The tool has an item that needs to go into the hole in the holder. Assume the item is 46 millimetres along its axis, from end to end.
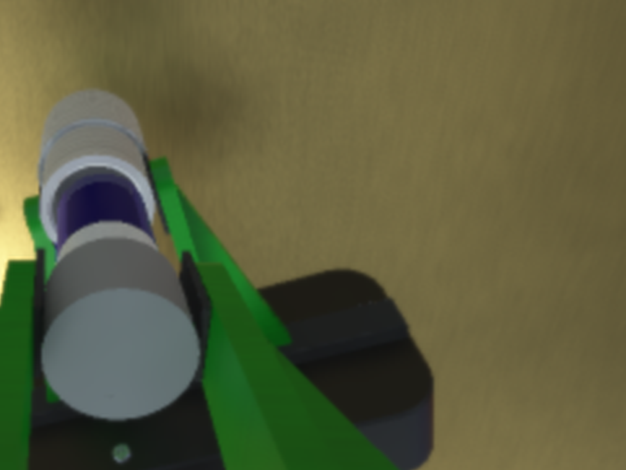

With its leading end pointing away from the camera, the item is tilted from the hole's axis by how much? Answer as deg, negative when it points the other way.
0
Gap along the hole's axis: 12.7 mm
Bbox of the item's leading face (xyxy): [61, 175, 141, 248]
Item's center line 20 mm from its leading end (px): (107, 262)
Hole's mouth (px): (96, 209)
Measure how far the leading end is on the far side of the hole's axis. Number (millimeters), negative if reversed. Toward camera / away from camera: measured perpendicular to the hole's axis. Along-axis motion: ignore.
-4.7
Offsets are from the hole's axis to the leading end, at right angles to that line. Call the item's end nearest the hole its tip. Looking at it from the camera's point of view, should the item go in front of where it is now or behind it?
behind
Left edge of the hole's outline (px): (52, 213)
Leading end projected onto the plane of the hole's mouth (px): (99, 188)
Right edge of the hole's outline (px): (142, 205)
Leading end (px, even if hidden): (101, 213)
